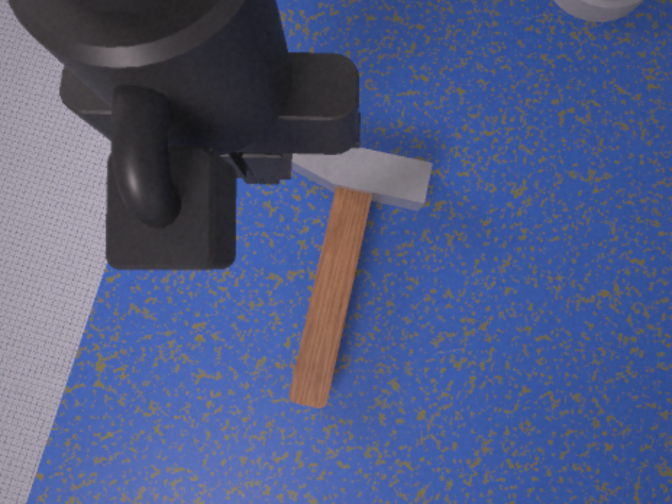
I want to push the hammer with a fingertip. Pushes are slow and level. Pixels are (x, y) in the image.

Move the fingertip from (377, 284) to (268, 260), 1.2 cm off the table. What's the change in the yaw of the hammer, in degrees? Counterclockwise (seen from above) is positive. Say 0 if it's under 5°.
-46
